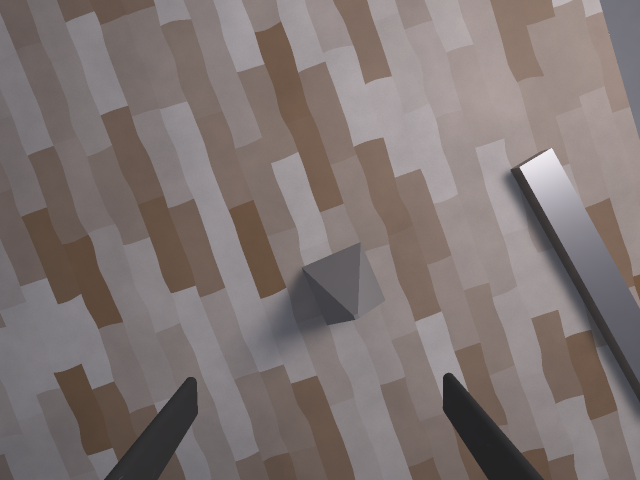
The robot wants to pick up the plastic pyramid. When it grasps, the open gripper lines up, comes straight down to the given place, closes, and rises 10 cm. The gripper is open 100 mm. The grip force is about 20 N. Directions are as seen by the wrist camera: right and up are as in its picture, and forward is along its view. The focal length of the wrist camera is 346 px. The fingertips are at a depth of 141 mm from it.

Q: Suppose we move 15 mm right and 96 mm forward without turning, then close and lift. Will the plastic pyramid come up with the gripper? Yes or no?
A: No

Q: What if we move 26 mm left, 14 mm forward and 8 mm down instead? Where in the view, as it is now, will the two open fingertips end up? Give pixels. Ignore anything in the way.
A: [150, 400] and [373, 396]

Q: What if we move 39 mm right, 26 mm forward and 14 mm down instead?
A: [297, 402] and [504, 399]
